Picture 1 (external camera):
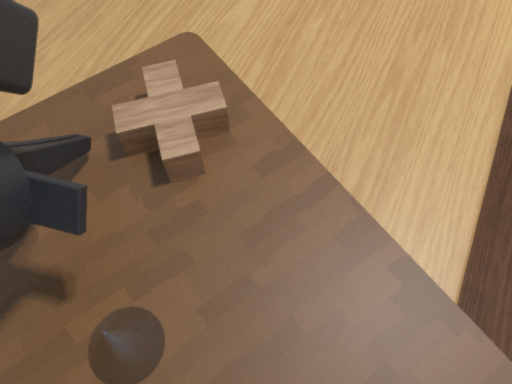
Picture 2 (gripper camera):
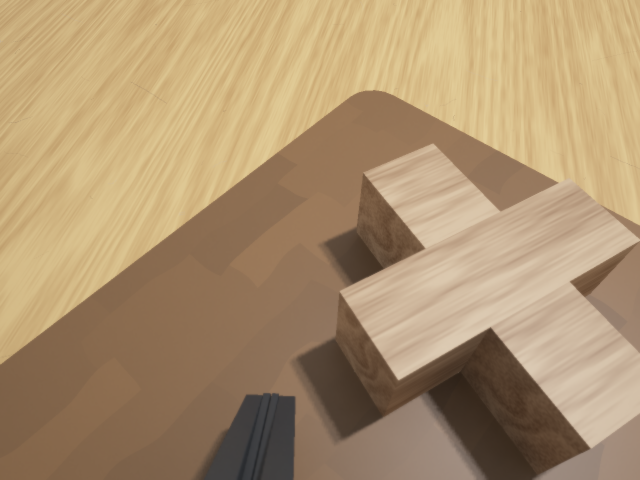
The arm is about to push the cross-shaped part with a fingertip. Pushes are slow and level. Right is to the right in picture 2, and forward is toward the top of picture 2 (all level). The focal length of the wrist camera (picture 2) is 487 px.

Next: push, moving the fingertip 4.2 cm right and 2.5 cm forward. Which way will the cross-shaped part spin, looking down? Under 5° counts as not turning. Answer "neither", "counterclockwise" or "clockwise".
neither

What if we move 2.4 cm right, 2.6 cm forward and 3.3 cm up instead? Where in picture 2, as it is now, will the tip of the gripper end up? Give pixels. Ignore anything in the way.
(384, 231)

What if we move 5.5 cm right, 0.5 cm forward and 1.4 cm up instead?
(529, 368)

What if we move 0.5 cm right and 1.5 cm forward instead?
(294, 346)
